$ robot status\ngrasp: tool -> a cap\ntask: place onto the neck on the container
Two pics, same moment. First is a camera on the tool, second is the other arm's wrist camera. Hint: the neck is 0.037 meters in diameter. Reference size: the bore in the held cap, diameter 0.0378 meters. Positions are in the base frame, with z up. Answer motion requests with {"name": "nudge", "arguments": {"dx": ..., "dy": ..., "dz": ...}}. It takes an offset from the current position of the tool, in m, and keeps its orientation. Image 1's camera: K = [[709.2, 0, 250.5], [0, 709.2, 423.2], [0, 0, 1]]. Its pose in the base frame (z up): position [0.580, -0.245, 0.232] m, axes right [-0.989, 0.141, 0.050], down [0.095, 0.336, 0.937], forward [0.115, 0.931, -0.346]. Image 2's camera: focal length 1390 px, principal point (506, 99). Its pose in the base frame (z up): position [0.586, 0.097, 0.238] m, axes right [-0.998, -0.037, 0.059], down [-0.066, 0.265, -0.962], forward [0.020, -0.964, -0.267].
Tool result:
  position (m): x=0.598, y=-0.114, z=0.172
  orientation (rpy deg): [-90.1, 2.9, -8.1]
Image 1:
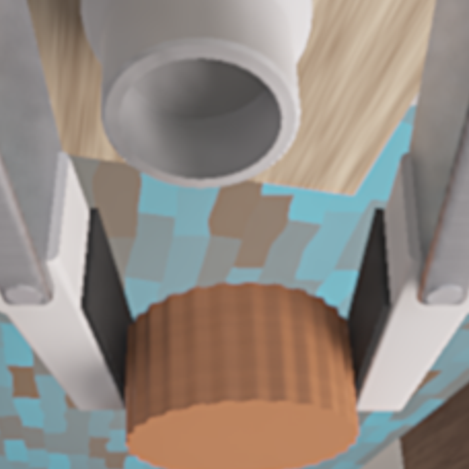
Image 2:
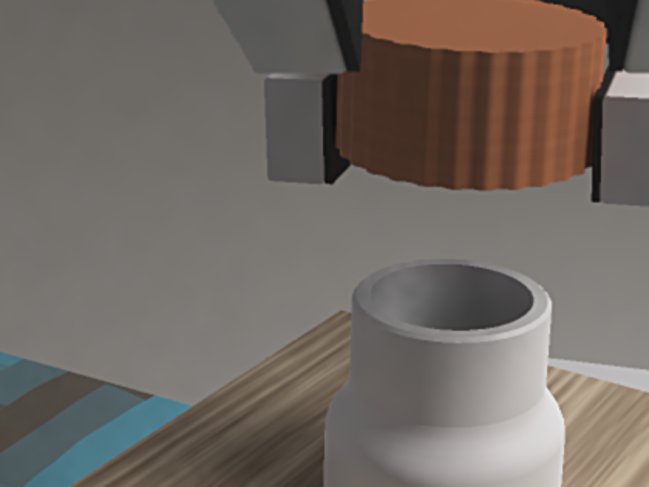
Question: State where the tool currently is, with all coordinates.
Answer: x=0.598, y=-0.114, z=0.172
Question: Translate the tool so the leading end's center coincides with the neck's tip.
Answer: {"name": "nudge", "arguments": {"dx": 0.002, "dy": -0.020, "dz": -0.035}}
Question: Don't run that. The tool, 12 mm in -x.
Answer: {"name": "nudge", "arguments": {"dx": -0.012, "dy": 0.000, "dz": 0.000}}
